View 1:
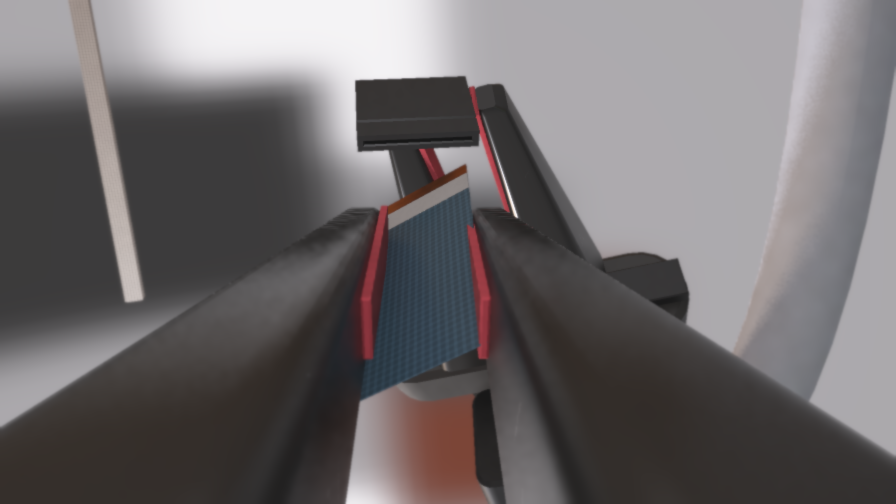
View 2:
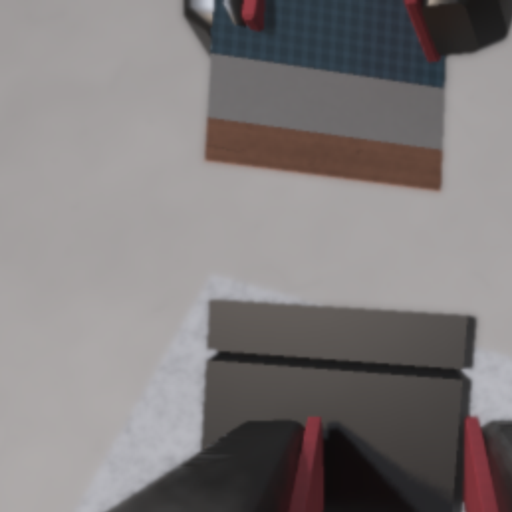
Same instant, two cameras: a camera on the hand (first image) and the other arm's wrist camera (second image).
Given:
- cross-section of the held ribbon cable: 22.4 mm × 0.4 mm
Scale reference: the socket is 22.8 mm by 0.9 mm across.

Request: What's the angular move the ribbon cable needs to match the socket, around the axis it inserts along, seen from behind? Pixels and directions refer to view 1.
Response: 31.2 degrees clockwise
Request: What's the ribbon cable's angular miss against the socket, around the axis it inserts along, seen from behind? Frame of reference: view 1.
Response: 31.2 degrees counterclockwise
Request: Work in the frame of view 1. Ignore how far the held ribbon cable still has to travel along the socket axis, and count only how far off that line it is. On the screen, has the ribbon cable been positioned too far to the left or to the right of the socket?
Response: It has been positioned too far to the left.
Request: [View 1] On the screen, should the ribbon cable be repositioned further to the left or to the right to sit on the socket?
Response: It should be repositioned further to the right.
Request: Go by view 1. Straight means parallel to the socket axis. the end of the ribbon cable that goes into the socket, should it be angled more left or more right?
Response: left
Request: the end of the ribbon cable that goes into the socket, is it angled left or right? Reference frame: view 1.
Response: right
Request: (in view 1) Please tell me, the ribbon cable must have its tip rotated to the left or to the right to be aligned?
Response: To the left.
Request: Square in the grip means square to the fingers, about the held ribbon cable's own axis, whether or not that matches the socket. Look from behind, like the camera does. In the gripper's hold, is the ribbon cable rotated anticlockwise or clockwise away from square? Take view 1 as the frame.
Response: It's rotated anticlockwise by 31.5 degrees.
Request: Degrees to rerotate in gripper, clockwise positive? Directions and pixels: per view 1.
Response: +31.5°
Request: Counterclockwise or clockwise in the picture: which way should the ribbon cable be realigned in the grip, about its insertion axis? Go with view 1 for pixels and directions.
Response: clockwise
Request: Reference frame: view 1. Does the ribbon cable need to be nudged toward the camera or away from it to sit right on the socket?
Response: Toward it
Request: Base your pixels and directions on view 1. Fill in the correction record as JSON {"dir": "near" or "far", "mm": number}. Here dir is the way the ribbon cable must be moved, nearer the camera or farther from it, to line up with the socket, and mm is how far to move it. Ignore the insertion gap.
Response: {"dir": "near", "mm": 3.7}
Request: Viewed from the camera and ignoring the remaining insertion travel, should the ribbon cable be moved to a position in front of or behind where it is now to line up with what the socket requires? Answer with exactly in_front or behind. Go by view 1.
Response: in_front
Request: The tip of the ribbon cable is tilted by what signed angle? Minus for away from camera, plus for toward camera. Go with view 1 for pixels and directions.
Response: -11.4°
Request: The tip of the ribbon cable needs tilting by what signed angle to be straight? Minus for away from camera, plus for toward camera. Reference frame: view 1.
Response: +11.4°
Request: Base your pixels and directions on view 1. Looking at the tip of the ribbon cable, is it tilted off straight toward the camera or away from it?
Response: Away
